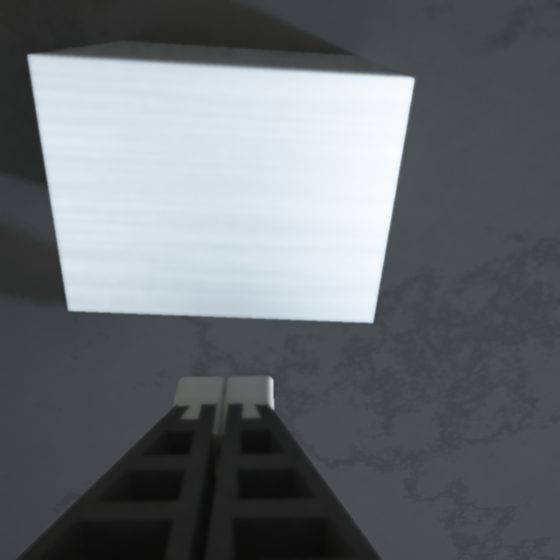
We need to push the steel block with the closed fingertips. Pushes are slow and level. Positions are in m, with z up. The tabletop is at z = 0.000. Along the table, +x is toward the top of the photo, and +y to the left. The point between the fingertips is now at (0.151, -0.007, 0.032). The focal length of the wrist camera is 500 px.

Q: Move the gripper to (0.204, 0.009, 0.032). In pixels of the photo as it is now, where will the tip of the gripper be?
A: (120, 157)

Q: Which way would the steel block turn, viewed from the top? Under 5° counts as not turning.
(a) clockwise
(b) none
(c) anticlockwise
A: a

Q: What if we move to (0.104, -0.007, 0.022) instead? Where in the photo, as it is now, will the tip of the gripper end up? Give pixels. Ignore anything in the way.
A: (238, 503)
